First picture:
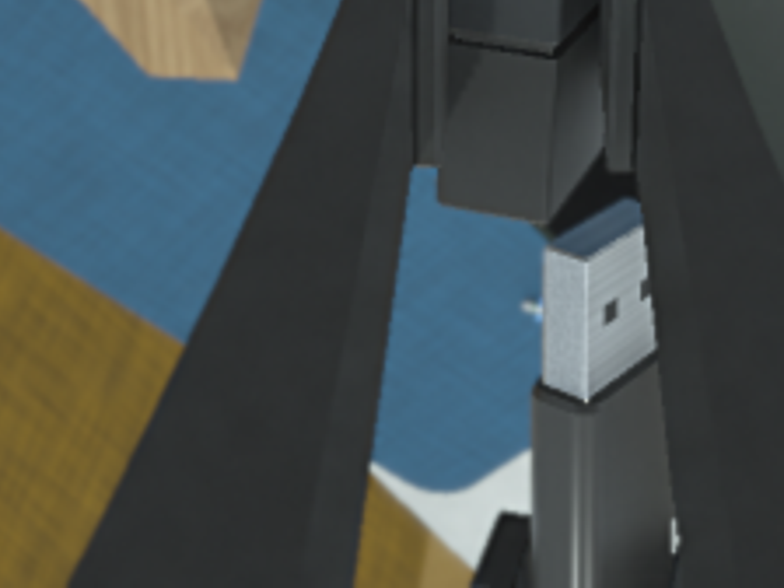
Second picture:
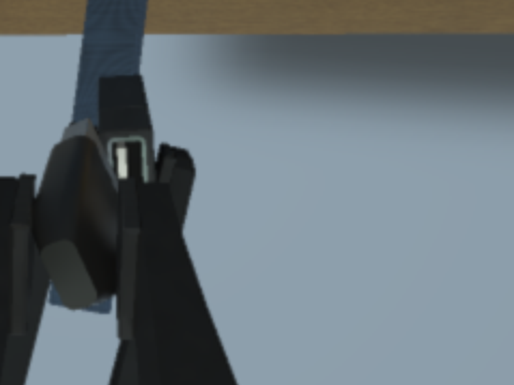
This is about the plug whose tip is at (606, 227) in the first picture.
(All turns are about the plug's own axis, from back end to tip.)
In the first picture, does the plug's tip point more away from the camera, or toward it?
toward
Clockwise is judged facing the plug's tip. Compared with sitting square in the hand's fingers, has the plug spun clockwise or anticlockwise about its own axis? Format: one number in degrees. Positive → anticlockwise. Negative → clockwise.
-26
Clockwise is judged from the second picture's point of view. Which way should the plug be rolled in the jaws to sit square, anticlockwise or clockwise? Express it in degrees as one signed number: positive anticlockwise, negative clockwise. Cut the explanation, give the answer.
-26
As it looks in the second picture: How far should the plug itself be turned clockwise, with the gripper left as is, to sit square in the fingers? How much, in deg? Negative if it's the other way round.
26
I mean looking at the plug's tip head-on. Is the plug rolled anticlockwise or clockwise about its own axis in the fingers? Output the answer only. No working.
clockwise
